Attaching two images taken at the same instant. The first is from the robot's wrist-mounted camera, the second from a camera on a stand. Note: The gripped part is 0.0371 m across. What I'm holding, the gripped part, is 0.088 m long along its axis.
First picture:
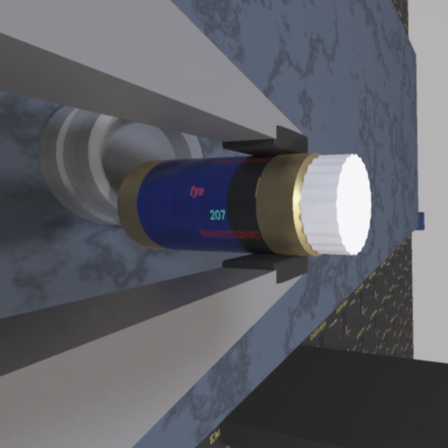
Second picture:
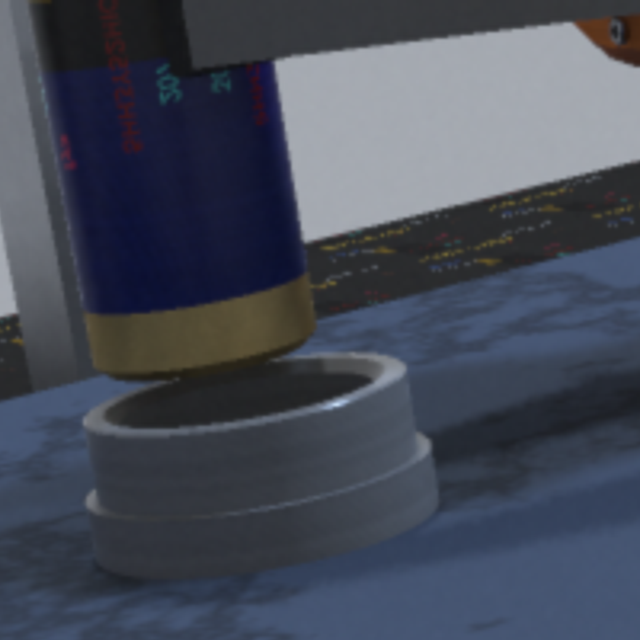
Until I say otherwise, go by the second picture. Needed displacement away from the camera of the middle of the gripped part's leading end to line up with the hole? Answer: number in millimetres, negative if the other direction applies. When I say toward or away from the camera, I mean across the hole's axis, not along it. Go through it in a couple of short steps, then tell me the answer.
The second picture: leading end at [207, 357], hole at [243, 391]
The first picture: leading end at [159, 204], hole at [156, 160]
Let g be the gap along the axis, d the offset away from the second picture's camera, and s the offset to the right in the second picture
s ≈ -4.9 mm
In the second picture it looks 6.6 mm out along the axis: 0.98 g + 0.19 d = 6.6
In the first picture it looks 18.2 mm across the axis (down is positive): 0.87 d - 0.49 s = 18.2
Solving: g = 3.2 mm, d = 18.2 mm
=> -18.2
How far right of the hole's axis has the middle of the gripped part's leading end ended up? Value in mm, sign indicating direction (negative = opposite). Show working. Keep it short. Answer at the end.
Leading end at [207, 357], hole at [243, 391]
Gap along the axis ≈ 3.3 mm
Pushed straight in, it lands at [210, 376]
Its miss has a component of 30.2 px left
Scale that way ≈ 6.22 px/mm
Offset = 30.2 / 6.22 = 4.9 mm
=> -4.9
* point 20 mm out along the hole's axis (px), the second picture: [222, 266]
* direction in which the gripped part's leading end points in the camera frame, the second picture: [0.17, 0.94, 0.31]
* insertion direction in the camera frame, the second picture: [0.17, 0.94, 0.31]
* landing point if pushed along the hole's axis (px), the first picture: [153, 204]
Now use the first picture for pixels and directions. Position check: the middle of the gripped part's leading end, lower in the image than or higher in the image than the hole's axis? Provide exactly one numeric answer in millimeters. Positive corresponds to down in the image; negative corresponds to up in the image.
18.5
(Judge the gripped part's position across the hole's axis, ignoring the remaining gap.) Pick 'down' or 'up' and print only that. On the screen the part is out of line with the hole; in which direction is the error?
down
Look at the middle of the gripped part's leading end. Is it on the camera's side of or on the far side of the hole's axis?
camera's side
